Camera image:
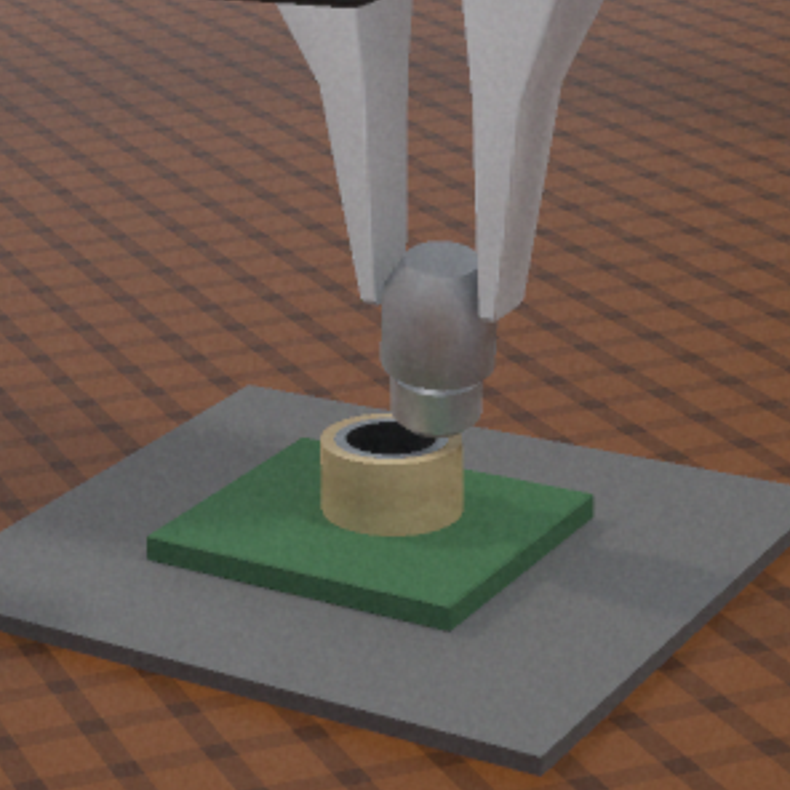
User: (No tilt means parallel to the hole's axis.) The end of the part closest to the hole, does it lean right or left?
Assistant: It leans left.
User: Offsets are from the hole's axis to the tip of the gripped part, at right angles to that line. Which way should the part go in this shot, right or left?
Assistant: It should go left.
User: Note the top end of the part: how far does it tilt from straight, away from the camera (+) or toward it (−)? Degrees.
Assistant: -12°
